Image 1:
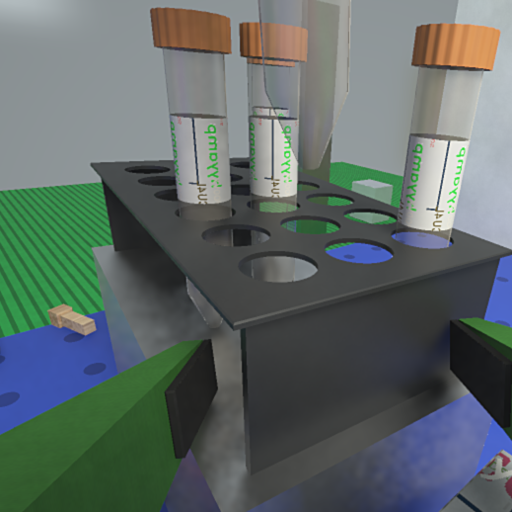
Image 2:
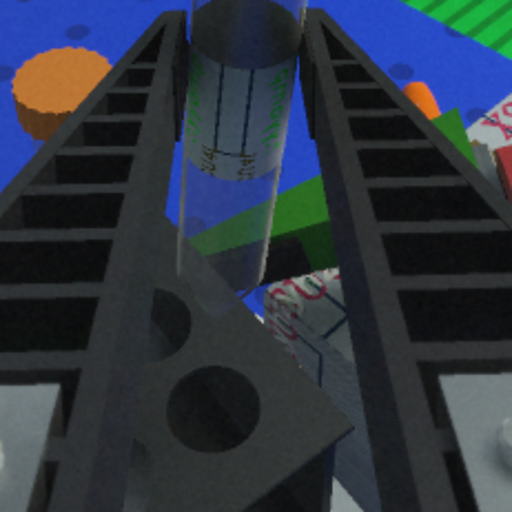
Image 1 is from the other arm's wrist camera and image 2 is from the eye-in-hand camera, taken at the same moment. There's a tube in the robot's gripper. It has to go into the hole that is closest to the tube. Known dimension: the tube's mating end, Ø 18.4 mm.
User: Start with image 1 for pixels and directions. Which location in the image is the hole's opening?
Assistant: [278, 265]
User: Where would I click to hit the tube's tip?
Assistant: [309, 167]
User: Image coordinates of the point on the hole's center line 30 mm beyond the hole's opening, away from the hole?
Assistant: [279, 149]
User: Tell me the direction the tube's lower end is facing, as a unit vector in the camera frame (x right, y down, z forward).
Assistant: [0.00, 0.85, 0.53]
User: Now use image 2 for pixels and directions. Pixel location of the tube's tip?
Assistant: [215, 308]
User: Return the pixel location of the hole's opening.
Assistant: [213, 407]
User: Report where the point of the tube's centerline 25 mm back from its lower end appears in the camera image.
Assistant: [223, 238]
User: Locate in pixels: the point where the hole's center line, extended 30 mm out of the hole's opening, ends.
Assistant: [208, 328]
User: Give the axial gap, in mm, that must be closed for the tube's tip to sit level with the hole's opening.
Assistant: 26.6 mm
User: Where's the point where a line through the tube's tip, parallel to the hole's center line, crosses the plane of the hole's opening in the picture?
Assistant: [219, 378]
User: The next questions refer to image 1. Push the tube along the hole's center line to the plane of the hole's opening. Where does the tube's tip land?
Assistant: [305, 268]
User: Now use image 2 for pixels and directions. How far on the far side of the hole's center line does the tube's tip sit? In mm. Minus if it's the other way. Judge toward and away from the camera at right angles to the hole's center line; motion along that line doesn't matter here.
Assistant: 7.3
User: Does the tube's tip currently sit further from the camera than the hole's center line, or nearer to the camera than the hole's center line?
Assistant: further
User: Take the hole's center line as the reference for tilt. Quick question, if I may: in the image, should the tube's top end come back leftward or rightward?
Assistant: It should come back 5° leftward.
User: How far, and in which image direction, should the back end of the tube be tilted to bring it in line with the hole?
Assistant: 5° to the left
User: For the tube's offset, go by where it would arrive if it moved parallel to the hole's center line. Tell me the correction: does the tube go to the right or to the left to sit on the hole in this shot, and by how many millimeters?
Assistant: To the left, 1.7 millimeters
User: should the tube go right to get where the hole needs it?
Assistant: no
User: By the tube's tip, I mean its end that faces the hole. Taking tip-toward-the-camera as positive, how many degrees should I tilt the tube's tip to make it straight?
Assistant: 4 degrees
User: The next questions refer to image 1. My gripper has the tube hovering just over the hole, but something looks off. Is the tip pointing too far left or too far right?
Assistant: Too far right.
